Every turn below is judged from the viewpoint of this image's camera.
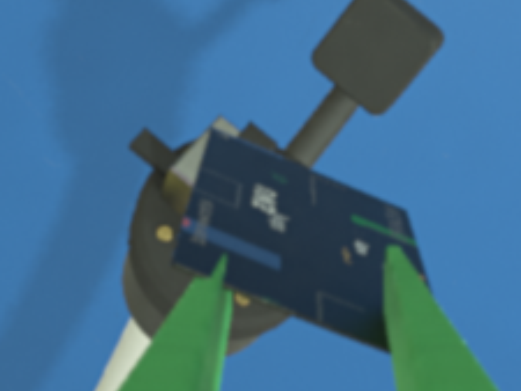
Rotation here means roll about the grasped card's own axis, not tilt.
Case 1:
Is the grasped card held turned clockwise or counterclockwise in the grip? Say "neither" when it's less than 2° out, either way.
Clockwise
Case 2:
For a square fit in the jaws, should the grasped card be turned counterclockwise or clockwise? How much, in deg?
Counterclockwise, 24°
